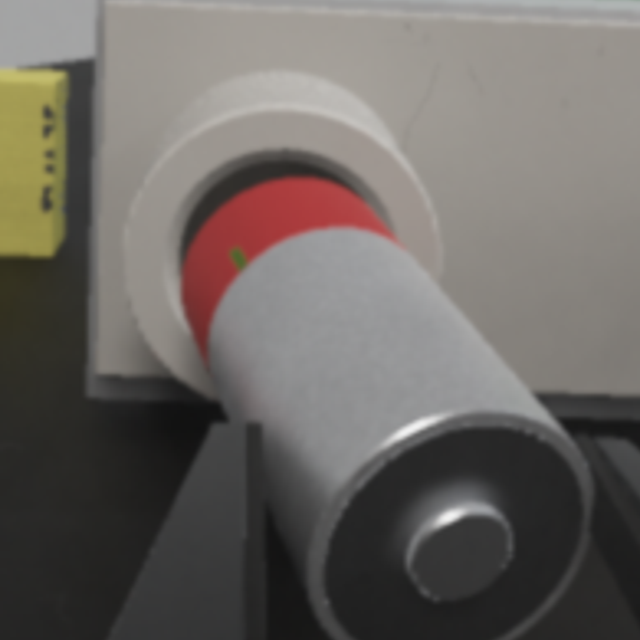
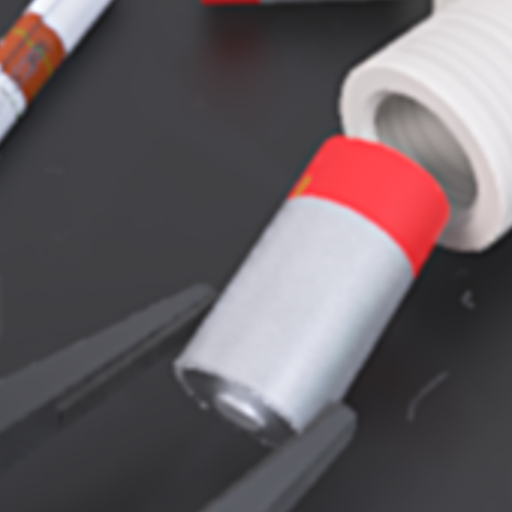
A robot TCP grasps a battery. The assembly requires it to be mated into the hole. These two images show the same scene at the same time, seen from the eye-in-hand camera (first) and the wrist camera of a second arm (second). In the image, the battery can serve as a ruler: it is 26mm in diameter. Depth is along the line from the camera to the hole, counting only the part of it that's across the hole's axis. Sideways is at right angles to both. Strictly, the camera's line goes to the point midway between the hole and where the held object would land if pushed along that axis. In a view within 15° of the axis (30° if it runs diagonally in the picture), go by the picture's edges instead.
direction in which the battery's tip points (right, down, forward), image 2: [0.49, -0.67, 0.56]
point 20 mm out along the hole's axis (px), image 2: [341, 218]
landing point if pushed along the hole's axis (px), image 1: [284, 256]
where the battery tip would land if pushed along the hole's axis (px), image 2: [419, 157]
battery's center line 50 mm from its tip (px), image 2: [241, 409]
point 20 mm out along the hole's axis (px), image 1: [285, 315]
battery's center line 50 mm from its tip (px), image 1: [457, 546]
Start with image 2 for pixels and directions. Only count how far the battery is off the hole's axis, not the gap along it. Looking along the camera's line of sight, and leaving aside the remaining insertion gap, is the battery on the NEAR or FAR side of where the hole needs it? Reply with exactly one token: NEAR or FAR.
NEAR
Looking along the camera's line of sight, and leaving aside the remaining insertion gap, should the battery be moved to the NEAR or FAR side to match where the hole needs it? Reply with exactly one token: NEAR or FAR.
FAR
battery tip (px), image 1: [286, 277]
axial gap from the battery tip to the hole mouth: 9.1 mm
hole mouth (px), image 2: [418, 160]
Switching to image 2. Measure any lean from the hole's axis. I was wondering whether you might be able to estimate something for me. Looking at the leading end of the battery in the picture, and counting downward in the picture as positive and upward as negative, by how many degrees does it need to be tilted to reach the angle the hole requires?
+18.3°
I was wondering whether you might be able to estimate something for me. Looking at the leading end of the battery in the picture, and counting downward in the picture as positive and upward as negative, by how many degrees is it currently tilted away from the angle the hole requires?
-18.3°
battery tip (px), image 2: [385, 183]
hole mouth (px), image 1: [281, 264]
